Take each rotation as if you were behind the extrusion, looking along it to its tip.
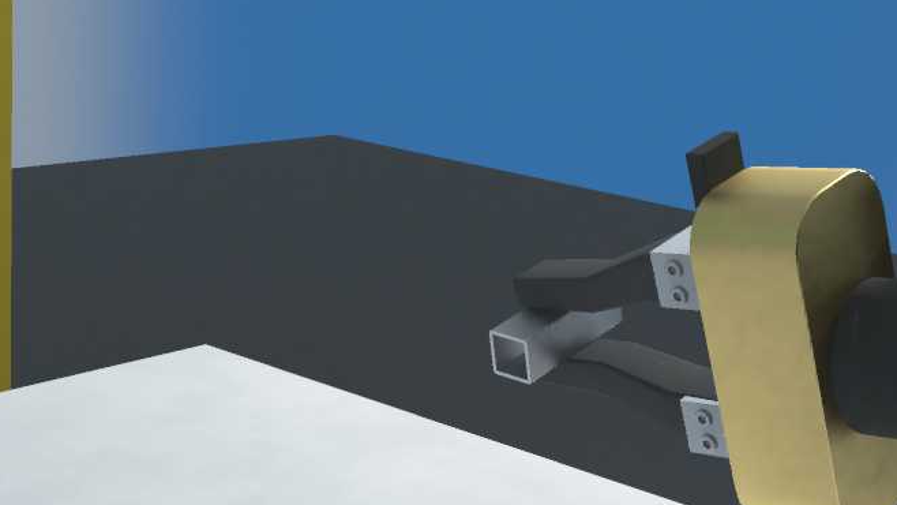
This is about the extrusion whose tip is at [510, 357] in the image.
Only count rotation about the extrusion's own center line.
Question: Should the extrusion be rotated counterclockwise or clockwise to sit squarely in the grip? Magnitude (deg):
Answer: 9 degrees clockwise
